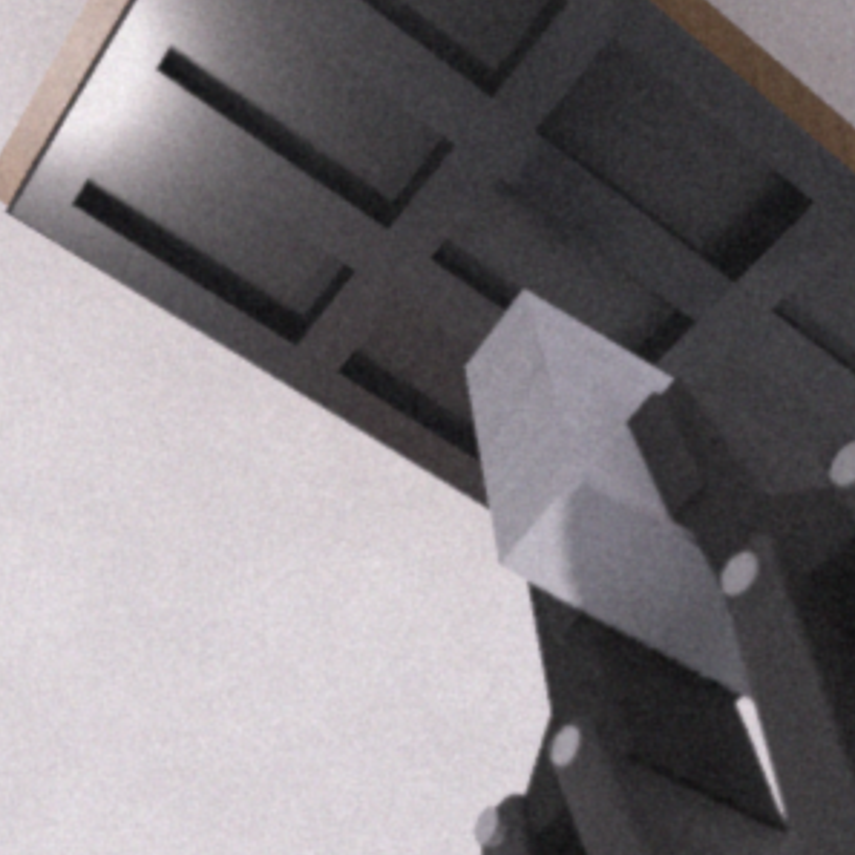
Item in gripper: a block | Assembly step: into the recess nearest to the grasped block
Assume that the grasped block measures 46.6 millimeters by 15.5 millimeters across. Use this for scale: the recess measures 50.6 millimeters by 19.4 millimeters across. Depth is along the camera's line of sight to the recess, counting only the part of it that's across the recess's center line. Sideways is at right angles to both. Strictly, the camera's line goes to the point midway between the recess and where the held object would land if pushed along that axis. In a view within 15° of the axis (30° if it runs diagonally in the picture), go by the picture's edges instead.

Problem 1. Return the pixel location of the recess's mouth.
(565, 291)
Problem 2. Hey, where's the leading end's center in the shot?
(613, 397)
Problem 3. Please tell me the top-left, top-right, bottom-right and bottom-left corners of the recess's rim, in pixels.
(497, 175), (696, 322), (625, 394), (429, 258)
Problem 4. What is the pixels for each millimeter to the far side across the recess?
4.7
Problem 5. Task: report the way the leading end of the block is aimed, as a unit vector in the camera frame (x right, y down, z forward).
[0.07, -0.52, 0.85]
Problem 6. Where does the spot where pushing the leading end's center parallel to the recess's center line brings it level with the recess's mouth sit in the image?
(561, 288)
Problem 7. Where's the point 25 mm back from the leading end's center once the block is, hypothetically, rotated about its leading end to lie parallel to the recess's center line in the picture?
(654, 483)
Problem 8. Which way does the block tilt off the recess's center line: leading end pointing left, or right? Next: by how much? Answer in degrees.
Right, 2°
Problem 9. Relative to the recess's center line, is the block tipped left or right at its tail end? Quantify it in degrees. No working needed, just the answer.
Left, 2°
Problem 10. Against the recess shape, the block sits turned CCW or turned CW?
CCW
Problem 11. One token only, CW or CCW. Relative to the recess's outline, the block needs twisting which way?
CW
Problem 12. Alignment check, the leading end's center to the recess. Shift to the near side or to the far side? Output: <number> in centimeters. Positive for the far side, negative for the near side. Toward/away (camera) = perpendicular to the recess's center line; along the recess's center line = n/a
0.08
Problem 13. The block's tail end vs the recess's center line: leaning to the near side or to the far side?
Near side
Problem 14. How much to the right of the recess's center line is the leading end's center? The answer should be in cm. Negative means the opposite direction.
-0.05
